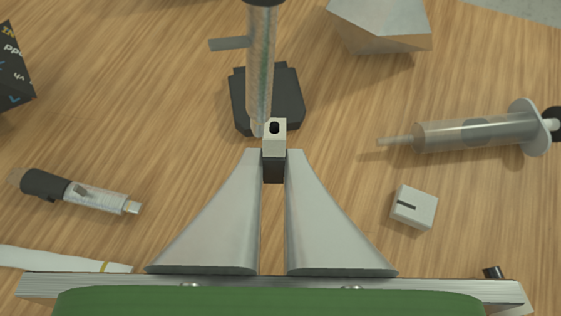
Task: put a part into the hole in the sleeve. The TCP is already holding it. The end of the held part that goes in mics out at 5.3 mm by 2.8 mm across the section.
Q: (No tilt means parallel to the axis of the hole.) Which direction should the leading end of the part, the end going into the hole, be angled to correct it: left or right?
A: right
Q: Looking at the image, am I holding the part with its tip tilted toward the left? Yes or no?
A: Yes
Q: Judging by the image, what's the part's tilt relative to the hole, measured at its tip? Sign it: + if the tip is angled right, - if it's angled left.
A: -3°
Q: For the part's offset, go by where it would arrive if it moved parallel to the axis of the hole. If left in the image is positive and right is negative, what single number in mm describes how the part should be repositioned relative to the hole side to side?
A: -5 mm
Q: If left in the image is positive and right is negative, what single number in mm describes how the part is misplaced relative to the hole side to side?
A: +5 mm
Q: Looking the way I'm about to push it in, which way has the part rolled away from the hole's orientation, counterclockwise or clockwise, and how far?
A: Counterclockwise, 19°.
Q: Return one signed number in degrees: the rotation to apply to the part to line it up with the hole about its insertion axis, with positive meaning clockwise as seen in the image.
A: 19
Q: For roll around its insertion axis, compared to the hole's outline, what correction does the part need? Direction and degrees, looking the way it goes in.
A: Clockwise 19°
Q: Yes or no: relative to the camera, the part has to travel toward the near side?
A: No
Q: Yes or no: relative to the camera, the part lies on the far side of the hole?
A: No
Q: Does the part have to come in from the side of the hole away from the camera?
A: No
